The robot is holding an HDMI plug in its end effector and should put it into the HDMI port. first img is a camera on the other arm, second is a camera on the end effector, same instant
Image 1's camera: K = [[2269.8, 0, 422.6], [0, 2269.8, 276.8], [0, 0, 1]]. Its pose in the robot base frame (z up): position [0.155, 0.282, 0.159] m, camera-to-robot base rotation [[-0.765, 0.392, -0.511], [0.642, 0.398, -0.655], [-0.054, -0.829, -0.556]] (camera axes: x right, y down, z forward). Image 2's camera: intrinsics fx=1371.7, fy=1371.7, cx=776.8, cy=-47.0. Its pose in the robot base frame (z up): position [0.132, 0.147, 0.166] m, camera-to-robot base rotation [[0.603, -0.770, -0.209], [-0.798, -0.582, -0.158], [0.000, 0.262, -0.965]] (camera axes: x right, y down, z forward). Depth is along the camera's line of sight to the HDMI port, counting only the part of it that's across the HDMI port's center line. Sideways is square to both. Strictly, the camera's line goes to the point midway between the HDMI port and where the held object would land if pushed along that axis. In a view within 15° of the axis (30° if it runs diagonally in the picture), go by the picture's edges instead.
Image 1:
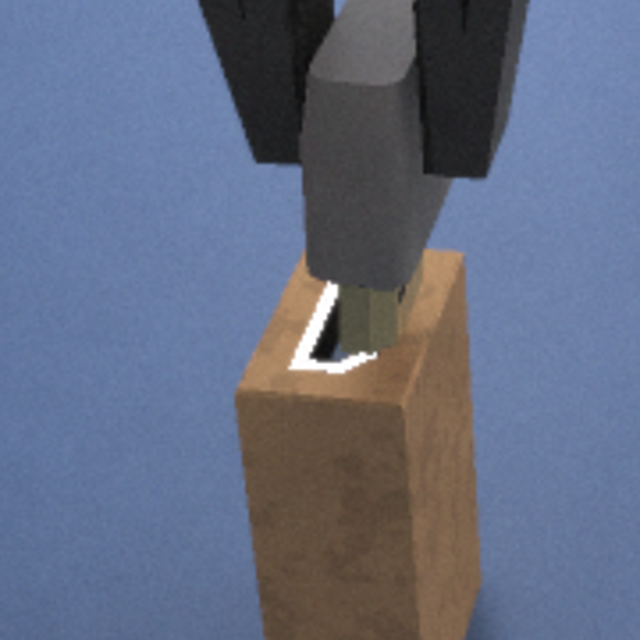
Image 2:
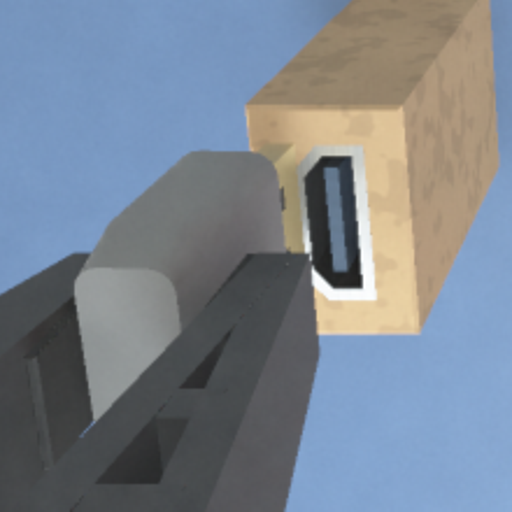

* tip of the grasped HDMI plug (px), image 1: [385, 311]
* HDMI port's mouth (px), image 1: [353, 317]
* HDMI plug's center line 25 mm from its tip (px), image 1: [378, 61]
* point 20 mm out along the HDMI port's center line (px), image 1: [336, 126]
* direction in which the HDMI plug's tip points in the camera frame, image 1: [0.01, 0.83, 0.56]
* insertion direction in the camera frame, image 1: [0.05, 0.83, 0.56]
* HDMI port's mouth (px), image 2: [333, 223]
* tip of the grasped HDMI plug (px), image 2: [278, 209]
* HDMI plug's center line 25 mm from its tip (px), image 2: [154, 352]
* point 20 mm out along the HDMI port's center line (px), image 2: [259, 330]
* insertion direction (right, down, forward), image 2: [0.00, -0.26, 0.97]
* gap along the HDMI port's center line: 3 mm
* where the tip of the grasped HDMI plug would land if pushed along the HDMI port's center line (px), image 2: [290, 195]
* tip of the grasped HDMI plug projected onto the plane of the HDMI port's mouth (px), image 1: [387, 340]

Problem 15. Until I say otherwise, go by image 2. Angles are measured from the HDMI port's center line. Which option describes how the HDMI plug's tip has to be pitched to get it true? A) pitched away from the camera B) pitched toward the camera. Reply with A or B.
A

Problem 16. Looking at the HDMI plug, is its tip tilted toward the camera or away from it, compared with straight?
toward

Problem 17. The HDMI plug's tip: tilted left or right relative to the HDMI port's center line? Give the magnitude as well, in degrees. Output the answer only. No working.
right, 2°

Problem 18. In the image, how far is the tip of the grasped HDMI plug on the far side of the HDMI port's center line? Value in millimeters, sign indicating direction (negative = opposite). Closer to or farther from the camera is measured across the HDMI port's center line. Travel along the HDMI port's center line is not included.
0
